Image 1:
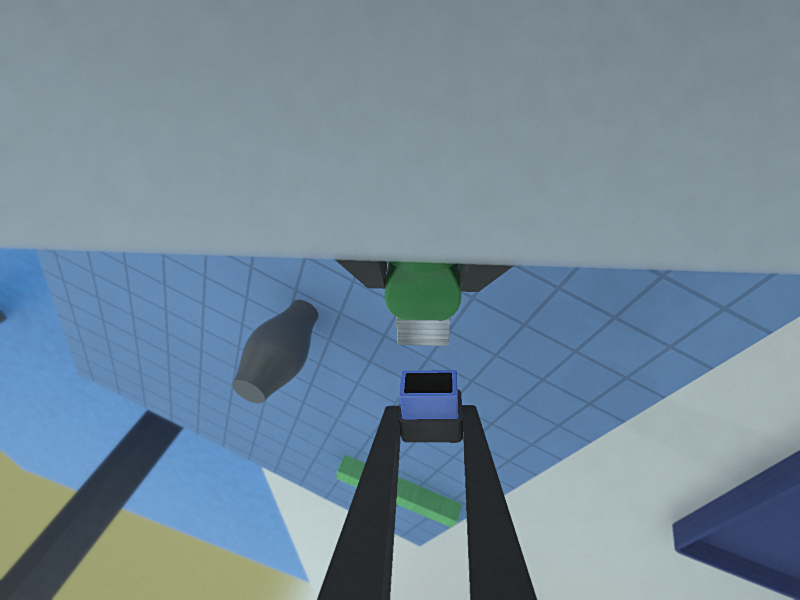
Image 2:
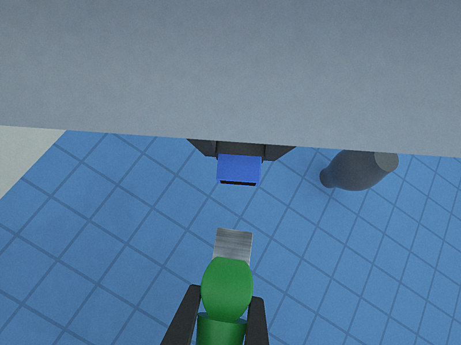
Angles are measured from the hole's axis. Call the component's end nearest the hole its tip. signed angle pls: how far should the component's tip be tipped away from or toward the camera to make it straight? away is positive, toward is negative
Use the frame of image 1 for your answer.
-8.8°

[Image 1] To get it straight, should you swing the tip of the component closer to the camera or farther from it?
closer

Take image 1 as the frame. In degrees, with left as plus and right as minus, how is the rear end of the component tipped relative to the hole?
-3.2°
